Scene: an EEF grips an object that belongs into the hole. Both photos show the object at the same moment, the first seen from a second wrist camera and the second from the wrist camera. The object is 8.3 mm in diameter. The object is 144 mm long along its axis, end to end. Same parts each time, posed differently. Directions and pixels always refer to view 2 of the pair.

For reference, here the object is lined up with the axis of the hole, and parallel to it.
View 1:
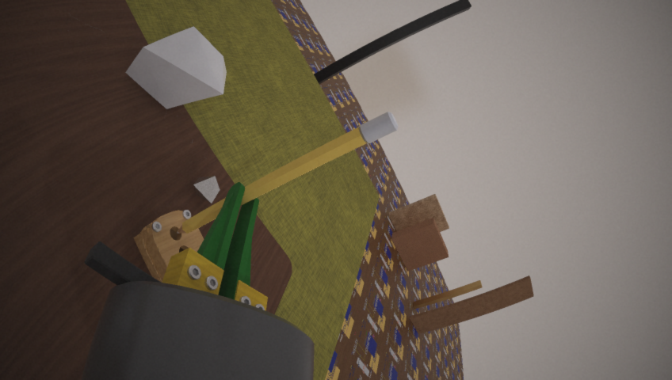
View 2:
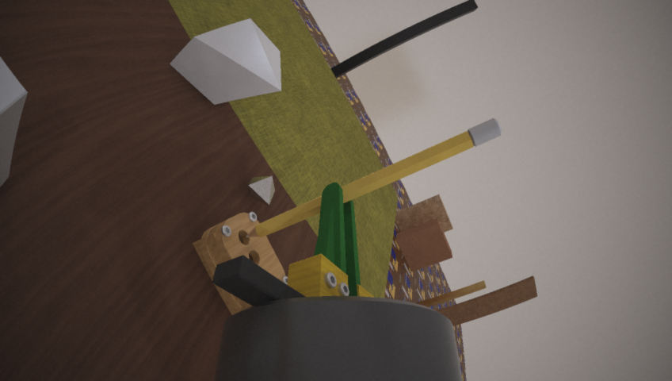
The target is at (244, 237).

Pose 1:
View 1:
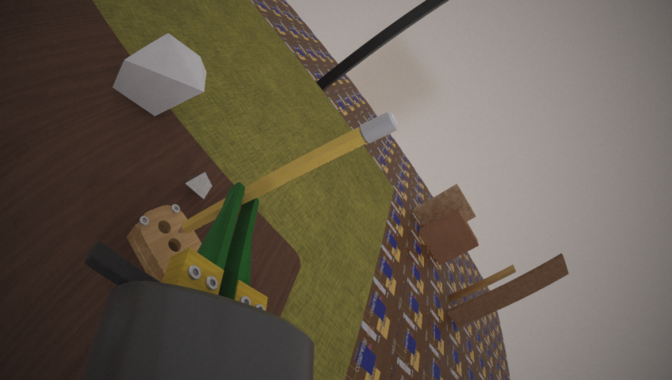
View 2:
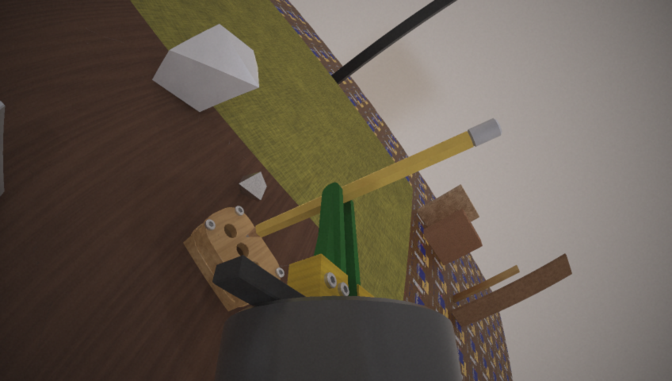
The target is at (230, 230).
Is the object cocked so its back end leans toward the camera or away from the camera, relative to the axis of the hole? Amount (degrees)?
Away, 2.5 deg

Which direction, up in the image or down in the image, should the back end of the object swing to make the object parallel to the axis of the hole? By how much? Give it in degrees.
Up, 8.5 deg

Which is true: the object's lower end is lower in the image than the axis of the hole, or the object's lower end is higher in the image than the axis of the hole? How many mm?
Lower, 8.0 mm

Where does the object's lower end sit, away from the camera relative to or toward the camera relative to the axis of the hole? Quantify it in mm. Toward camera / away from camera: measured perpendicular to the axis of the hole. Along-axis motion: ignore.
Away, 2.4 mm
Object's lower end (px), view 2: (246, 236)
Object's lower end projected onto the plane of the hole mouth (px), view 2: (241, 240)
